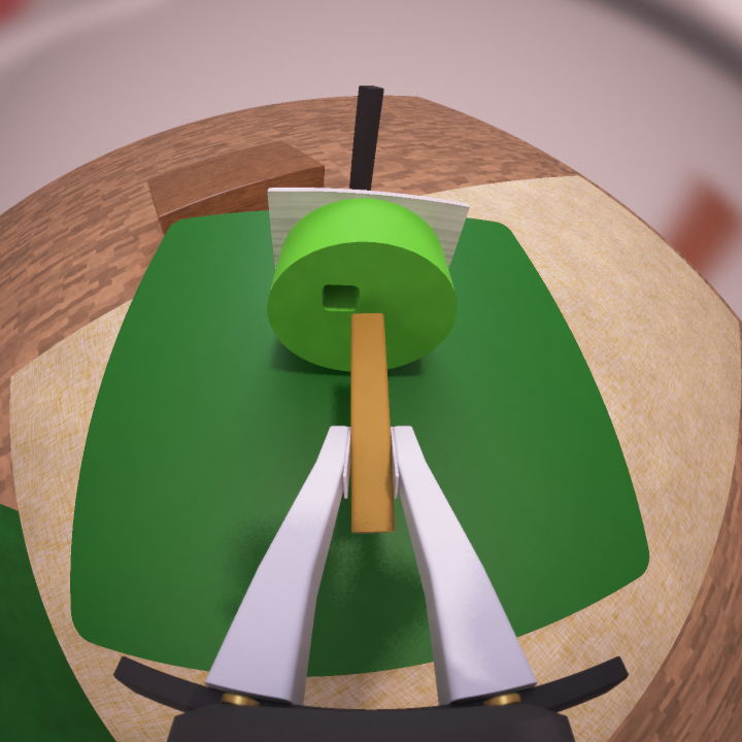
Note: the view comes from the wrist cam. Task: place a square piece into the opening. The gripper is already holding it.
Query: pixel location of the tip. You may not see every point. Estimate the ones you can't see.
(367, 323)

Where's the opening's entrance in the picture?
(340, 298)

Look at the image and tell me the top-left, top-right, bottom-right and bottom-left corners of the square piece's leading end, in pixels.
(351, 313), (384, 313), (383, 332), (352, 333)

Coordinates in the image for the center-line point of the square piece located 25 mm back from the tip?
(368, 367)

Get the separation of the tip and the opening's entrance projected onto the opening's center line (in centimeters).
1.15

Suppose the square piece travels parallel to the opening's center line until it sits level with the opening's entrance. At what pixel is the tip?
(367, 306)

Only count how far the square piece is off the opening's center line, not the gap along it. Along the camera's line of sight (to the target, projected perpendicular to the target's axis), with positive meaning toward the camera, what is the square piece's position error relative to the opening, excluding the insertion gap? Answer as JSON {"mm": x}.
{"mm": -5.8}

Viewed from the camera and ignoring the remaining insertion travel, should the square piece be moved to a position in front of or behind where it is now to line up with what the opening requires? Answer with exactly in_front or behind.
in_front

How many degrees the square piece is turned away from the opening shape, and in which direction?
6° counterclockwise

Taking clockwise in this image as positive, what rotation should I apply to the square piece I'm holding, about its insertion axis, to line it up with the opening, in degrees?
+6°

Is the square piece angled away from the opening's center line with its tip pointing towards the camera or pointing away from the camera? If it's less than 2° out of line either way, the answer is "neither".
towards
